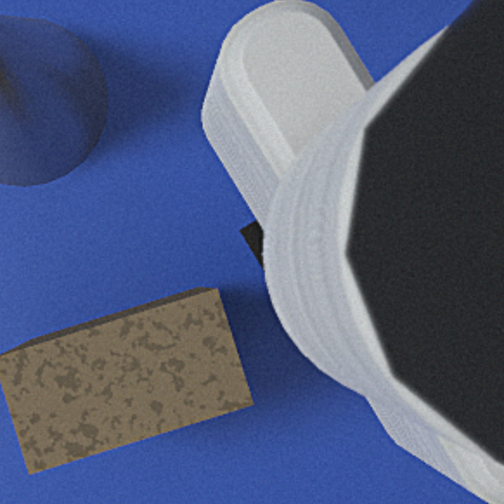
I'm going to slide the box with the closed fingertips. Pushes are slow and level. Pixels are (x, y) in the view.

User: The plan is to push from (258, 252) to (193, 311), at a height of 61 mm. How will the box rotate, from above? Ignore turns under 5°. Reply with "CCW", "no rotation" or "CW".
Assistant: no rotation
